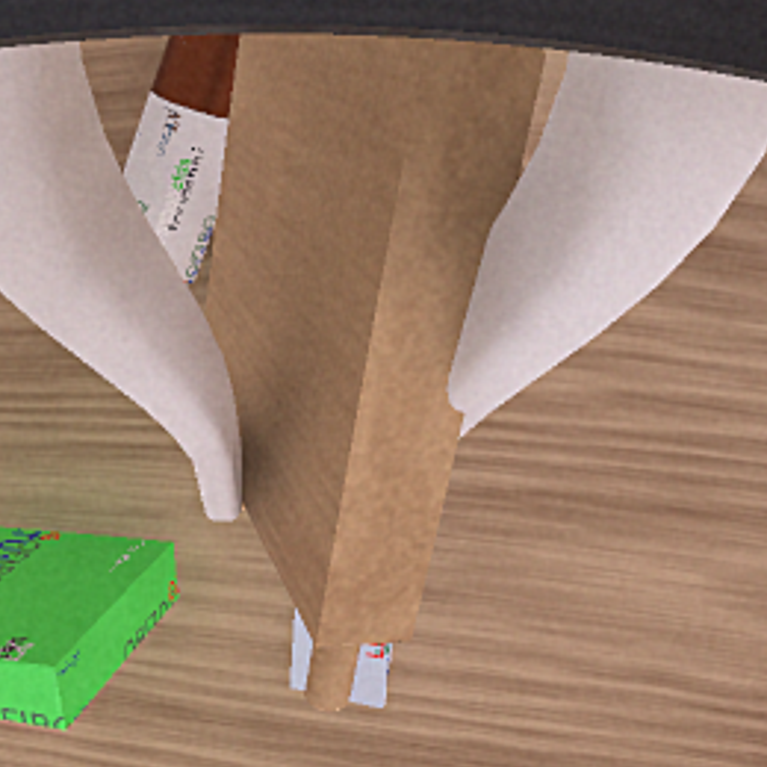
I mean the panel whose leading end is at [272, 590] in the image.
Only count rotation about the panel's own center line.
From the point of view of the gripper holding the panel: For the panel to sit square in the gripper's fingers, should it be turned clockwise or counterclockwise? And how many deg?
17.8° clockwise
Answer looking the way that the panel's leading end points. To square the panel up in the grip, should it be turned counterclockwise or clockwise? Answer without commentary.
clockwise
